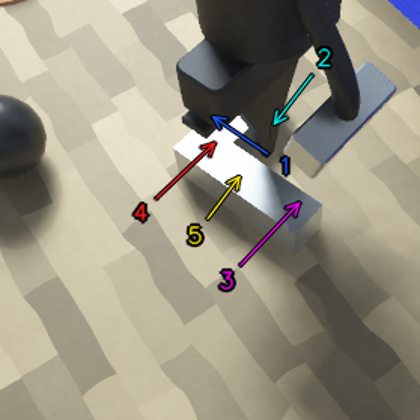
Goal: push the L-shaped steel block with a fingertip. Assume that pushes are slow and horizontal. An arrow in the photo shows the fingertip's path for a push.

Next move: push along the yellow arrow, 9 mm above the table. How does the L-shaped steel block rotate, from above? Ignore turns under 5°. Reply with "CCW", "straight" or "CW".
straight
